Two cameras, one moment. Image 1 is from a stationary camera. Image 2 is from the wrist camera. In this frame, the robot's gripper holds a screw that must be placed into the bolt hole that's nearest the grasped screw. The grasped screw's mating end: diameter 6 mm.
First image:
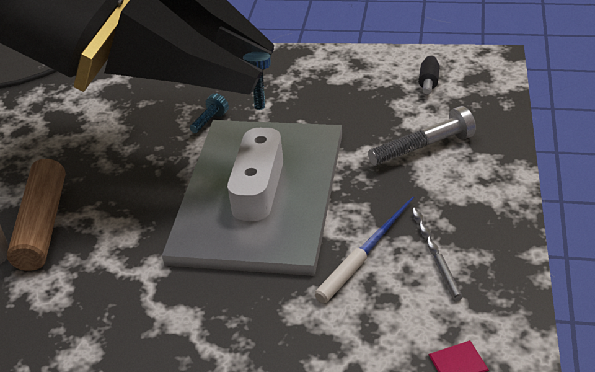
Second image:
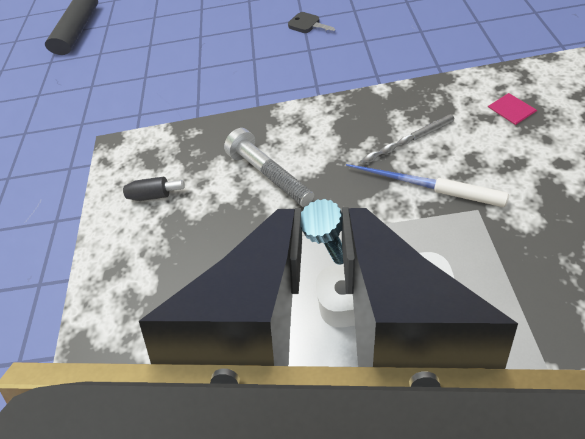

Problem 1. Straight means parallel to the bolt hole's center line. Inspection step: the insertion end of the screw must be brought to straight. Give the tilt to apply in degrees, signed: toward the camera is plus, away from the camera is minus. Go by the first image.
-11°
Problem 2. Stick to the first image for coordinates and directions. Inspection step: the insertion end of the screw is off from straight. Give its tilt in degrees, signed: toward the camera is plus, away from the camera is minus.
11°
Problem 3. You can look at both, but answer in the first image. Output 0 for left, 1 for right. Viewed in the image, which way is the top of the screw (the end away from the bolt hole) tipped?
1
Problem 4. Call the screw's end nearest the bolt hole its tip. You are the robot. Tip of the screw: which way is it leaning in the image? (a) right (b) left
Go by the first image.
b
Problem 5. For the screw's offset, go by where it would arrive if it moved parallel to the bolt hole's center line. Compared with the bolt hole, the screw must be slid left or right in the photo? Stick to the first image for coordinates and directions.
Left
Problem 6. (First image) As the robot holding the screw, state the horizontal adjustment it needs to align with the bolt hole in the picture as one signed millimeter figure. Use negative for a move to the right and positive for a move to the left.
+1.7 mm
